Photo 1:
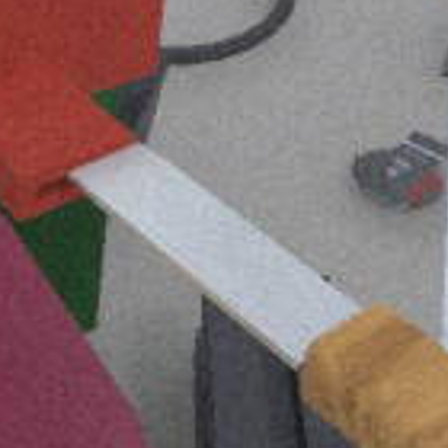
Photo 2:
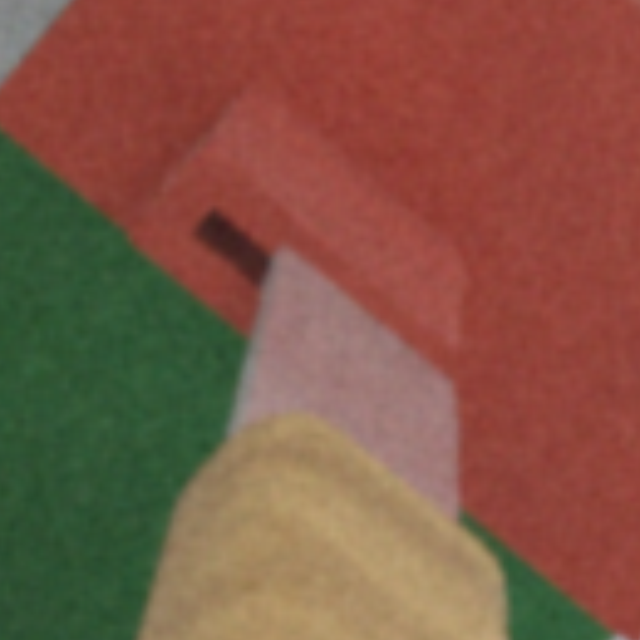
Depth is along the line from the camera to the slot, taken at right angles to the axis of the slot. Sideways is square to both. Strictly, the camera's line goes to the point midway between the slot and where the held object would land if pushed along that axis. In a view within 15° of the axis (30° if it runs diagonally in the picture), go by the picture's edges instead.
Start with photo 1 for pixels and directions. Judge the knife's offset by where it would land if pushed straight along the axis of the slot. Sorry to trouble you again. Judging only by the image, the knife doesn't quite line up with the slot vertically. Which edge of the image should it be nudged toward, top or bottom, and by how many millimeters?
Bottom, 5 mm

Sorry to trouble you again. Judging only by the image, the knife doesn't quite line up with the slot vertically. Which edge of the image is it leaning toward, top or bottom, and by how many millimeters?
Top, 5 mm

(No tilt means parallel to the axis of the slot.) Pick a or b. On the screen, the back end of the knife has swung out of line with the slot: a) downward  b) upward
b

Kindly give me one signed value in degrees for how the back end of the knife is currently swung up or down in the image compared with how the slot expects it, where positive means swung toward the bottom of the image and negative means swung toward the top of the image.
-2°

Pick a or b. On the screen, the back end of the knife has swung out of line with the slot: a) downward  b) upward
b

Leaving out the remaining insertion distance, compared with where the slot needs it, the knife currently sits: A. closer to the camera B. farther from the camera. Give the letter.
B

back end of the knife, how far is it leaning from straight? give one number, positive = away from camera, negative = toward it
+2°
